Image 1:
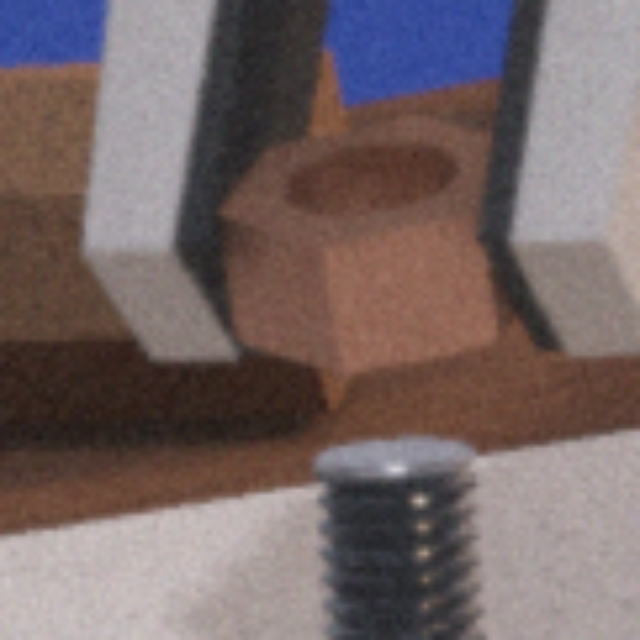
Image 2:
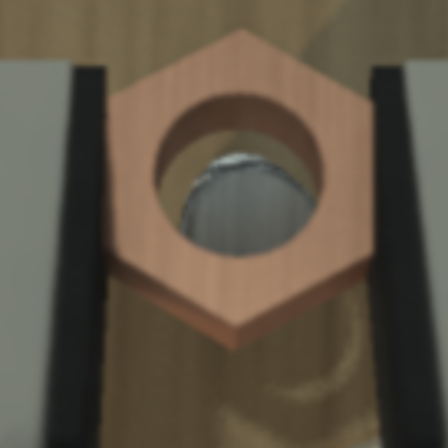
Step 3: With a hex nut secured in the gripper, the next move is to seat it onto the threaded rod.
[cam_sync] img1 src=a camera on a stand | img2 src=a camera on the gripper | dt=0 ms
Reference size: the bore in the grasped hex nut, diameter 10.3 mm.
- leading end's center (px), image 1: (390, 309)
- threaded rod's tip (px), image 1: (394, 452)
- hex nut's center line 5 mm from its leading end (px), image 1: (379, 233)
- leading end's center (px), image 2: (237, 207)
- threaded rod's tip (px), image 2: (251, 238)
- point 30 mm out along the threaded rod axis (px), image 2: (262, 272)
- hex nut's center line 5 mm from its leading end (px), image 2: (238, 188)
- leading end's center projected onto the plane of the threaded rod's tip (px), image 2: (235, 201)
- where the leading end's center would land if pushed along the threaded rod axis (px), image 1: (399, 460)
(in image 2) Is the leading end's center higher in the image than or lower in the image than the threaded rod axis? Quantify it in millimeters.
2.5 mm higher
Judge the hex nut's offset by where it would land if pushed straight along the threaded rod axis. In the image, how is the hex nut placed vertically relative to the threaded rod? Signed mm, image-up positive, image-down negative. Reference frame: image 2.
+2.5 mm
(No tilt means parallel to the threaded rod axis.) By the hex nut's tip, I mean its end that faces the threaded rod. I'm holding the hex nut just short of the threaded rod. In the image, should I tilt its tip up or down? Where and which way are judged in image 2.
Up
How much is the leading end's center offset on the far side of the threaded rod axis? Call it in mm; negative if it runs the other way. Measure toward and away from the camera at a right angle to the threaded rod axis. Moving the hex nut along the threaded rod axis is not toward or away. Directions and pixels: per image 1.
-2.7
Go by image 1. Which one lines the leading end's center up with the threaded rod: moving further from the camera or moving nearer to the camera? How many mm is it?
2.7 mm further
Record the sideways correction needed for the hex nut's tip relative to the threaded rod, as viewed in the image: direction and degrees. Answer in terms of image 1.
Left, 5°
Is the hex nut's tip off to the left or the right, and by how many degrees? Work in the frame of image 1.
The right, 5°
